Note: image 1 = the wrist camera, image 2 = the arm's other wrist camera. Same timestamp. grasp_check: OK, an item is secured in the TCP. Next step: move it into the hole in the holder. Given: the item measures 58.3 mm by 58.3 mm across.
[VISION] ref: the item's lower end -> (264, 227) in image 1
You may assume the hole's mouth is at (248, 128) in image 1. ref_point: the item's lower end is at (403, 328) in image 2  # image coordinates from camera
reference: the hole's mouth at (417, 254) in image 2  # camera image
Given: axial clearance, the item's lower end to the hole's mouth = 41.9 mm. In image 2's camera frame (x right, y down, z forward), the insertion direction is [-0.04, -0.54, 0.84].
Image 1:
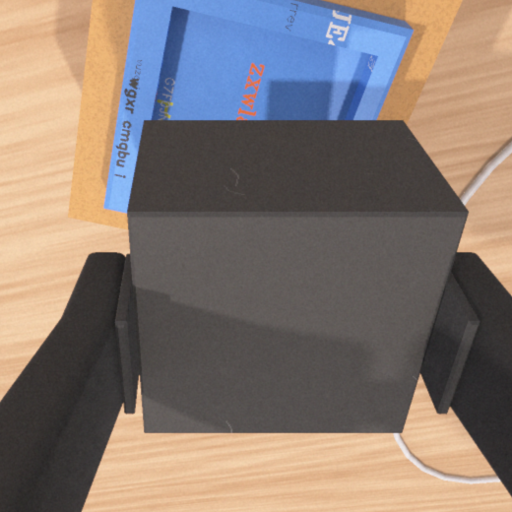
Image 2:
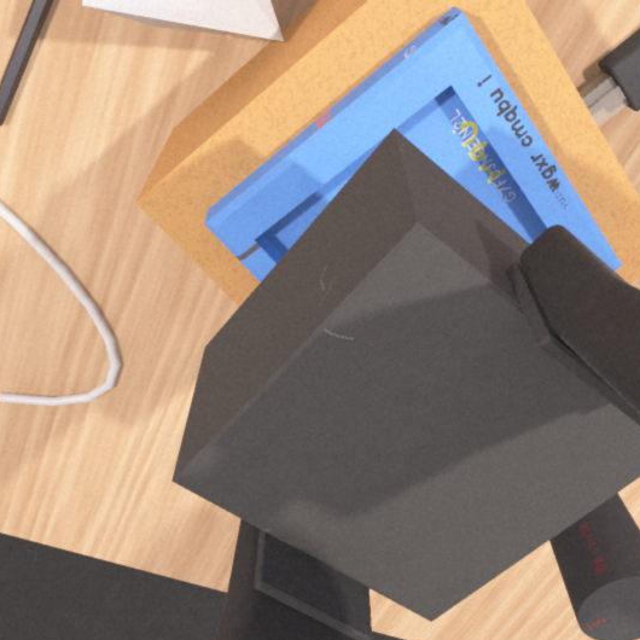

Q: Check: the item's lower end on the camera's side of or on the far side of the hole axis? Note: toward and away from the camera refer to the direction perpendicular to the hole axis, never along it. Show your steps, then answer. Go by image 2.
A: Image 2: leading end at (403, 328), hole at (417, 254)
Image 1: leading end at (264, 227), hole at (248, 128)
Let g be the gap along the axis, d the offset away from image 2's camera, and s the offset to the right in image 2
s ≈ -7.8 mm
In image 2 it looks 13.1 mm out along the axis: 0.44 g + 0.9 d + 0.04 s = 13.1
In image 1 it looks 24.8 mm out along the axis: 0.39 g - 0.72 d - 0.57 s = 24.8
Solving: g = 41.9 mm, d = -5.6 mm
Answer: camera's side

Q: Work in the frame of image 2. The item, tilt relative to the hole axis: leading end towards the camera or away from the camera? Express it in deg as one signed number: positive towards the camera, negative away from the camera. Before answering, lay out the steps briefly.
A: If it were straight, the item would be seen about 31° from end-on
It's seen about 32° from end-on
Its rear end leans 32 - 31 = 1° away from the camera, so its leading end points towards the camera
Answer: 1

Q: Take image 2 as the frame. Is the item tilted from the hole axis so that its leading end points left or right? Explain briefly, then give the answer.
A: Leading end at (403, 328)
30 mm back along its center line: (419, 421)
If it were straight, that would be at (426, 416)
The difference has a component of 8.2 px left
At about 5.9 px/mm, that's 8.2 / 5.9 = 1.4 mm
Its rear end leans asin(1.4 / 30) = 3° that way, so its leading end points right
Answer: right

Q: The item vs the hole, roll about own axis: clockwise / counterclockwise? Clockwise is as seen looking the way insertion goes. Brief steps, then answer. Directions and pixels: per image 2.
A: Across its leading end, its midline runs from (316, 412) to (506, 227)
Matched to the hole, that would run from (296, 397) to (526, 249)
So it's rolled about 12° counterclockwise
Answer: counterclockwise
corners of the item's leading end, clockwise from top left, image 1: (147, 121), (398, 121), (359, 312), (156, 312)
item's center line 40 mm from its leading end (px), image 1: (283, 336)
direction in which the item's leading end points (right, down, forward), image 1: [0.00, -0.57, 0.82]
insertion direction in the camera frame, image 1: [0.05, -0.56, 0.83]
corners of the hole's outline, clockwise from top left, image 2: (254, 239), (451, 84), (574, 268), (391, 388)
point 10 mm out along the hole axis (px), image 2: (423, 271)
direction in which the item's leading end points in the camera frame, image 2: [0.00, -0.57, 0.82]
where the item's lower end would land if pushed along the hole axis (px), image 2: (382, 245)
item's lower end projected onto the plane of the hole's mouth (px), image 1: (258, 155)

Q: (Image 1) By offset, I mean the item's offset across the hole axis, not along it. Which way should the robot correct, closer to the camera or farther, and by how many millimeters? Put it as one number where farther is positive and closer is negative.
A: -9.1 mm

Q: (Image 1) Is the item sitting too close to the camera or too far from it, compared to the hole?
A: Too far
